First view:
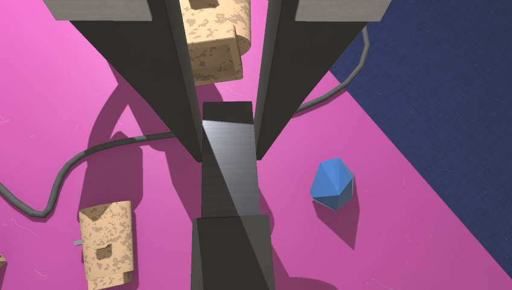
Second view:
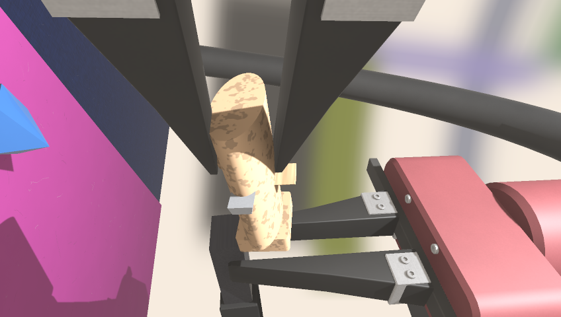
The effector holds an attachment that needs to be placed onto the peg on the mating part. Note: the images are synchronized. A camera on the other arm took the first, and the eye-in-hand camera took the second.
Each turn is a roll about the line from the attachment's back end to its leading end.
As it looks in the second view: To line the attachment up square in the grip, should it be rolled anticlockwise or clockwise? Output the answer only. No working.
anticlockwise

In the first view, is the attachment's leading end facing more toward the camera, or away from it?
toward
